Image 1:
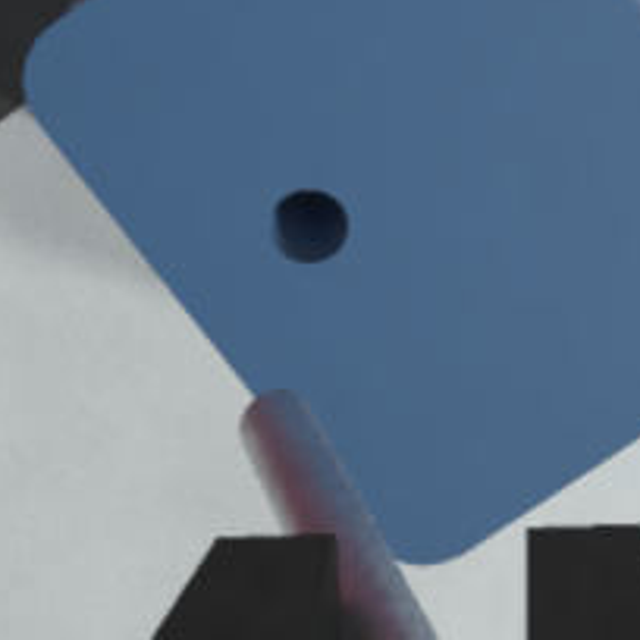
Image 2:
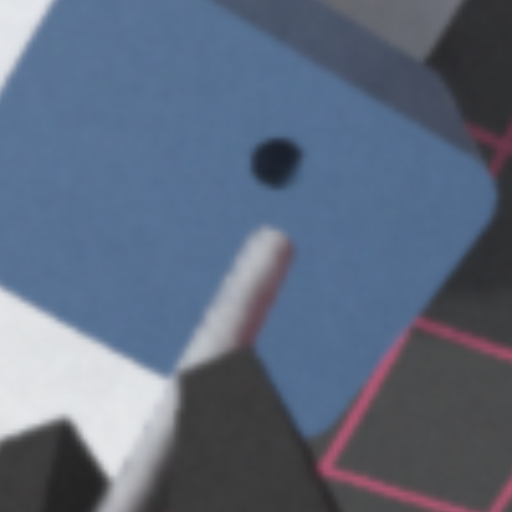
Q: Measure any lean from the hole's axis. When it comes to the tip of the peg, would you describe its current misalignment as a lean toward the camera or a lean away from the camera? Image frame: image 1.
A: Away
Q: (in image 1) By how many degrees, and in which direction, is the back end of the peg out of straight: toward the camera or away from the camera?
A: 6°, toward the camera
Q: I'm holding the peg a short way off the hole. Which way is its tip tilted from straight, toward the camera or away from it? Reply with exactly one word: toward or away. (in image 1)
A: away
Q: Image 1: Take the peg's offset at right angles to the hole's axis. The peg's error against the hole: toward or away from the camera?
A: Away
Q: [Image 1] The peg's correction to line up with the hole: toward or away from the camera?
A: Toward
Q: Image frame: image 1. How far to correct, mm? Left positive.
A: 0.6 mm
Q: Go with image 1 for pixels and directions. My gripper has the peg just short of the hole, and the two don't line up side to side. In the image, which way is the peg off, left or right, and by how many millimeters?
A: Right, 0.6 mm
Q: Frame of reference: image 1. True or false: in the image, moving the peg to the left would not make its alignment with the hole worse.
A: True
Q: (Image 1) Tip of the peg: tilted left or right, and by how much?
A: Left by 18°
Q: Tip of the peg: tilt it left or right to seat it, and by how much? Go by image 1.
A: Right by 18°
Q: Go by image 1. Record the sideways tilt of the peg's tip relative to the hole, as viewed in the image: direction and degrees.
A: Left, 18°
